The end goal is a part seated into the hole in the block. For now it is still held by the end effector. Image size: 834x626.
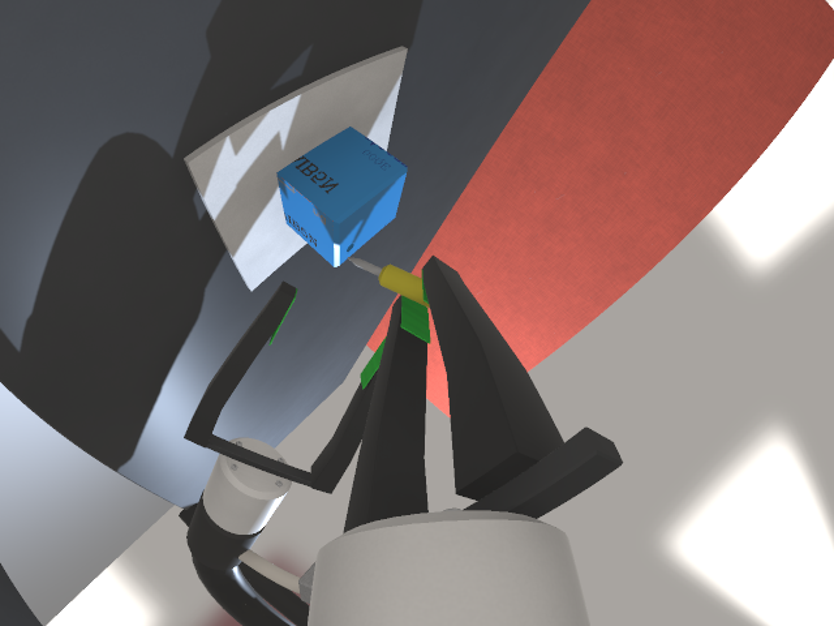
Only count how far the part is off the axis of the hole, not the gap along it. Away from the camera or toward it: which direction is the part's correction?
Toward the camera.
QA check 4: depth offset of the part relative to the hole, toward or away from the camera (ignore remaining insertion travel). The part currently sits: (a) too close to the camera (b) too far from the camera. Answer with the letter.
b
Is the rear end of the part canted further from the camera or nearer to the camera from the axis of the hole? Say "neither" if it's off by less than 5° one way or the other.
neither
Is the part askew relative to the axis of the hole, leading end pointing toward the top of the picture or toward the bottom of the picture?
Down
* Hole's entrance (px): x=350, y=247
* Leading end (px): x=347, y=257
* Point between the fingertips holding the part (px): x=424, y=289
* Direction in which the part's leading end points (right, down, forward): [-0.90, -0.42, 0.13]
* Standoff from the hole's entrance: 1.0 mm
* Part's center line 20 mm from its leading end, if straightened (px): x=375, y=282
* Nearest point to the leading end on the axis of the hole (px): x=351, y=248
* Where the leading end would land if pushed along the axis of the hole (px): x=346, y=256
